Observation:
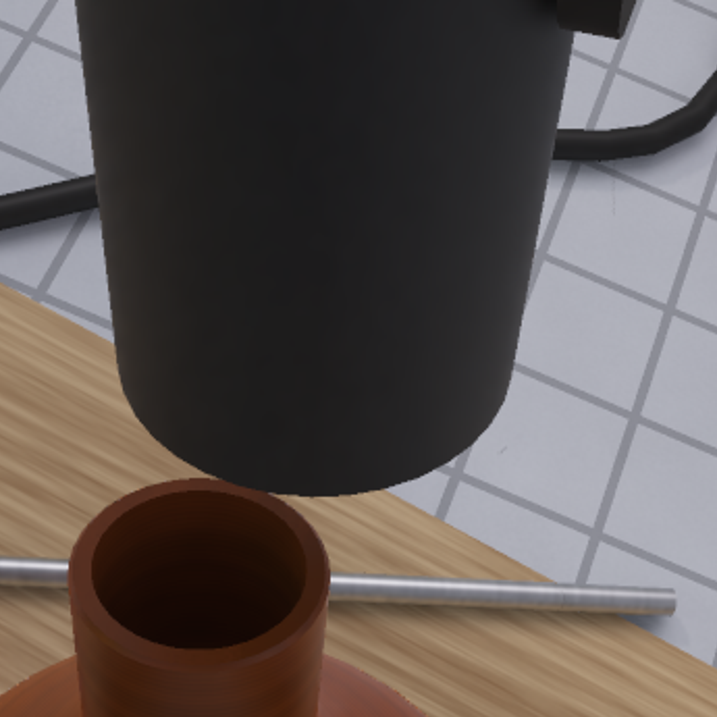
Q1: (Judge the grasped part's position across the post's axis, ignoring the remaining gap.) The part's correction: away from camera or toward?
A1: Toward the camera.
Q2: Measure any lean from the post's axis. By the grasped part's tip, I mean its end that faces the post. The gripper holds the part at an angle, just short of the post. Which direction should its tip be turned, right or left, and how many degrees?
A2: Left, 2 degrees
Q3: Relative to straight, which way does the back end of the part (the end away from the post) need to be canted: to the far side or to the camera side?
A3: Far side
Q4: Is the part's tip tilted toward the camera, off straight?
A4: No.
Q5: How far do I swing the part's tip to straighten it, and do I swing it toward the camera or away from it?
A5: 4°, toward the camera
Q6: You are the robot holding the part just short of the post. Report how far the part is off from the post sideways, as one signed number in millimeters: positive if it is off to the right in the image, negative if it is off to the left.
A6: +5.4 mm
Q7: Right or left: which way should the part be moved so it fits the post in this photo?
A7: left
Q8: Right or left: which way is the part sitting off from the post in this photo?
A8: right
